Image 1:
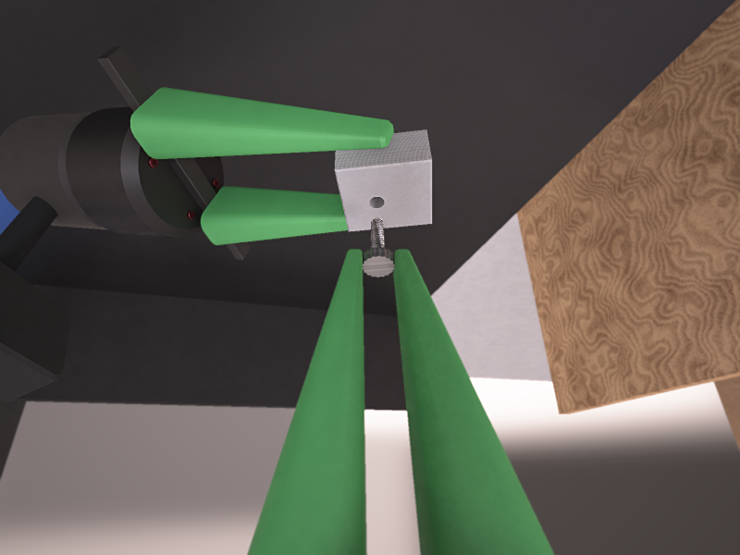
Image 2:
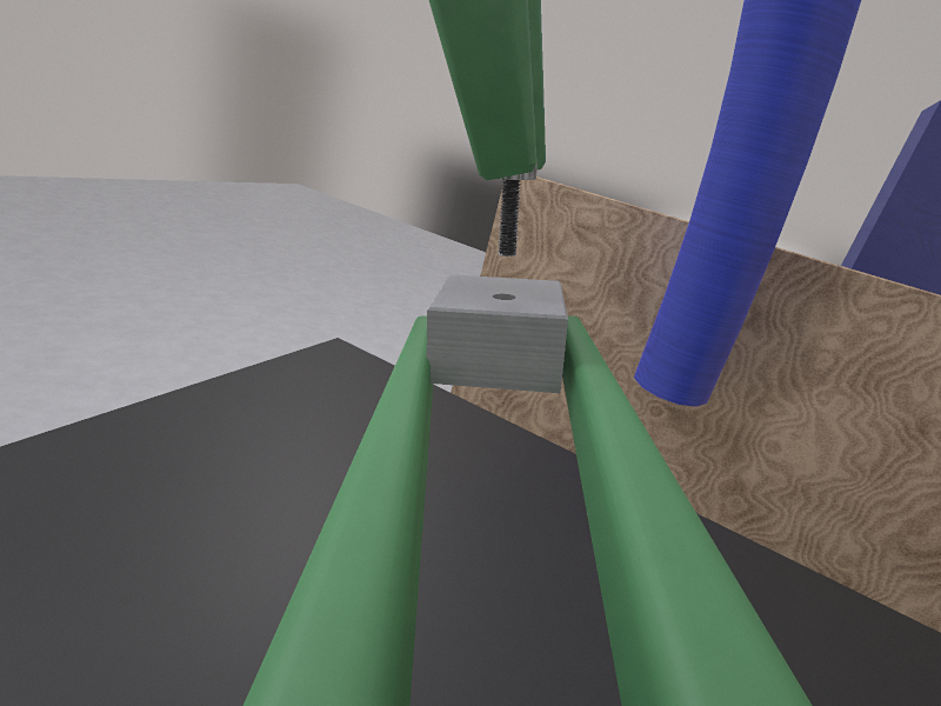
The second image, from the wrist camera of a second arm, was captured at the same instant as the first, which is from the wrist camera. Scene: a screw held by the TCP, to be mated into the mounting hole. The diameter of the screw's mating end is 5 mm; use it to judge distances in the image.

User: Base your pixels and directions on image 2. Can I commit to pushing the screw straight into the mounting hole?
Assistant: Yes. It's lined up and straight, so guide it straight in.
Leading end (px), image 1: (377, 222)
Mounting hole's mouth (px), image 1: (376, 202)
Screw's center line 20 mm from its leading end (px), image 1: (378, 260)
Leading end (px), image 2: (507, 254)
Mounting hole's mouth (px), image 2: (504, 296)
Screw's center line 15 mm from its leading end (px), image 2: (510, 194)
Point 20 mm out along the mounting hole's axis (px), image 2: (508, 219)
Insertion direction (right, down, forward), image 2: [-0.03, 0.93, 0.36]
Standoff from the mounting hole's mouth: 11 mm
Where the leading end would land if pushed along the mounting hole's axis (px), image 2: (504, 297)
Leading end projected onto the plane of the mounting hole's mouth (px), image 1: (376, 202)
